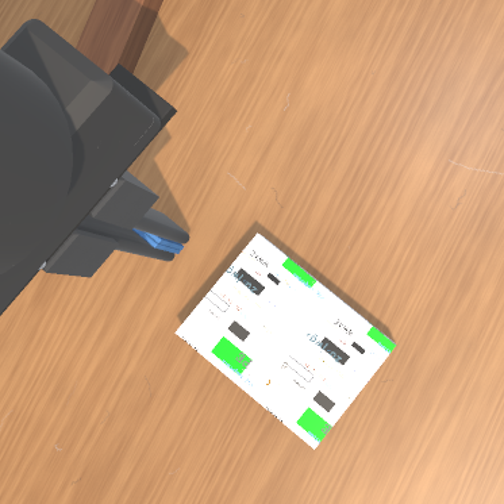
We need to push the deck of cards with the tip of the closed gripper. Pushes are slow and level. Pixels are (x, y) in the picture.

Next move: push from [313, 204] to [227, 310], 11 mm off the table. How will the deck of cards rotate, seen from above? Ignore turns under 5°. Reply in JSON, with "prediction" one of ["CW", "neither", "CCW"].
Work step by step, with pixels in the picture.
In the picture, it goes mostly down.
The center of mass is at [288, 338].
The push's line passes left of the center of mass.
Pushing down, left of the center of mass, turns it counterclockwise.
Answer: {"prediction": "CCW"}
